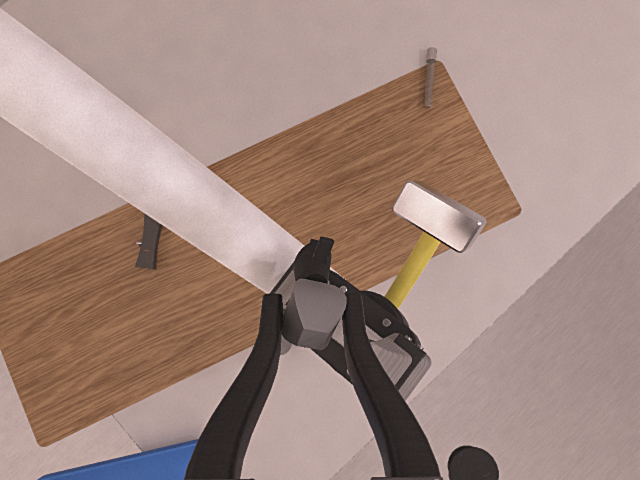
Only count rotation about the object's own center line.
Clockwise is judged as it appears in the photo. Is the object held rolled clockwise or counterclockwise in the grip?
clockwise
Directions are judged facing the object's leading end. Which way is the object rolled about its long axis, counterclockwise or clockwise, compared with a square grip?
counterclockwise
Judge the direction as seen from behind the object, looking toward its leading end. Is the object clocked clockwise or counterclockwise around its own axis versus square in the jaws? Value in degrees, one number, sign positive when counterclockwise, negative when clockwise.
-16
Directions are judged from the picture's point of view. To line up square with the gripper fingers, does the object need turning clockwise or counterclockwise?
counterclockwise
